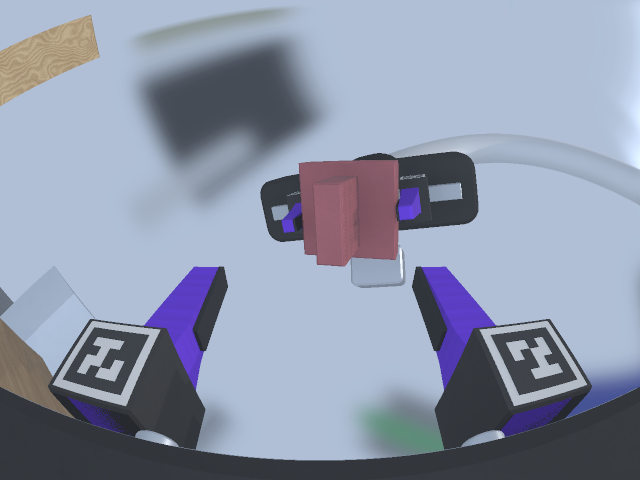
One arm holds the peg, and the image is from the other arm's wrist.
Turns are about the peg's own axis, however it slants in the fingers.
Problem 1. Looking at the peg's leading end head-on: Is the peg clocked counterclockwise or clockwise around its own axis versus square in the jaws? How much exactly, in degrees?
clockwise, 8°
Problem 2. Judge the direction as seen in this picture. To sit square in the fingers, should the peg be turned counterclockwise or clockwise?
counterclockwise
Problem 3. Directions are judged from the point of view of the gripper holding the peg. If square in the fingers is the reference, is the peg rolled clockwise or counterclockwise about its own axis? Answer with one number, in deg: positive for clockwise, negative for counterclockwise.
-8
